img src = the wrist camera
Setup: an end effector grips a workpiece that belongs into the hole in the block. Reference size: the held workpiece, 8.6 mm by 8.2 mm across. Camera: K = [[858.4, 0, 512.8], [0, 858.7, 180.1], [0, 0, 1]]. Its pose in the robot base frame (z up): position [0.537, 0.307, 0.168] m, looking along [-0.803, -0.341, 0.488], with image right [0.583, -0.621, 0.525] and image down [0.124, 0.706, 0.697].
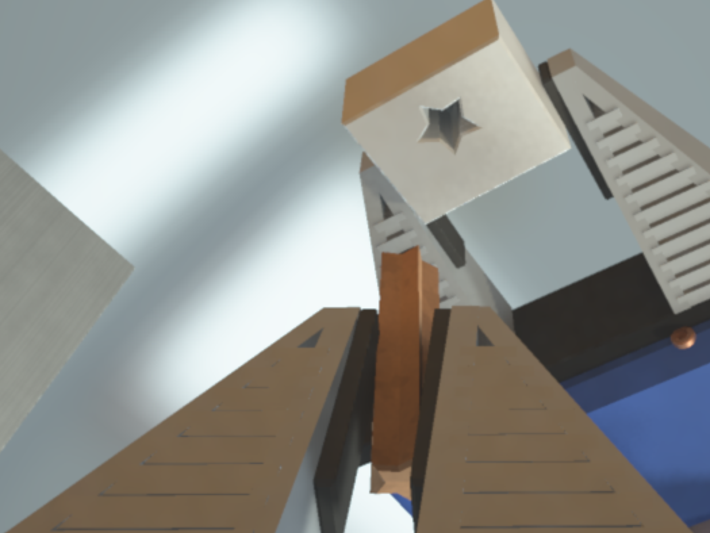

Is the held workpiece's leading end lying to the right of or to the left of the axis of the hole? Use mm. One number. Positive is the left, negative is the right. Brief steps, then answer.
Tip at (406, 264), hole at (446, 125)
Gap along the axis ≈ 29.6 mm
Pushed straight in, it lands at (405, 152)
Its miss has a component of 42.6 px to the left
Scale that way ≈ 5.89 px/mm
Offset = 42.6 / 5.89 = 7.2 mm
Answer: 7.2

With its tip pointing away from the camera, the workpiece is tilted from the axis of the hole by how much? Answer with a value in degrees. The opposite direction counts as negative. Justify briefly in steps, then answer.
If it were straight, the workpiece would be seen about 41° from end-on
It's seen about 42° from end-on
Its rear end leans 42 - 41 = 1° further from the camera, so its tip points nearer to the camera
Answer: -1

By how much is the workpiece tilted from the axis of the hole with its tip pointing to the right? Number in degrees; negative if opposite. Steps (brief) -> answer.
Tip at (406, 264)
30 mm back along its center line: (404, 437)
If it were straight, that would be at (408, 434)
The difference has a component of 4.5 px to the left
At about 8.73 px/mm, that's 4.5 / 8.73 = 0.5 mm
Its rear end leans asin(0.5 / 30) = 1° that way, so its tip points to the right
Answer: 1

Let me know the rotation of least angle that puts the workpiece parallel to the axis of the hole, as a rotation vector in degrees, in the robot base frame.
[0, 0, -1]

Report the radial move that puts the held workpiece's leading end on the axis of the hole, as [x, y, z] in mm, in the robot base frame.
[5.4, -6.9, -0.3]

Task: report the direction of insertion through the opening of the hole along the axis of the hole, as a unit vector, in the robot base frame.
[-0.79, -0.61, -0.06]

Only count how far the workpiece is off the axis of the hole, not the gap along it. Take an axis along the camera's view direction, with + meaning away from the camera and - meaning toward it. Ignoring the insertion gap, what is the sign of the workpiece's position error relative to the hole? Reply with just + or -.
+

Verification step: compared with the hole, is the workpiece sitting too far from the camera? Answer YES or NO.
YES

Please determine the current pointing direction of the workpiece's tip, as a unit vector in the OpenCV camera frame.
[-0.09, -0.59, 0.80]

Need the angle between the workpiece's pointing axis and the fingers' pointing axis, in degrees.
11°
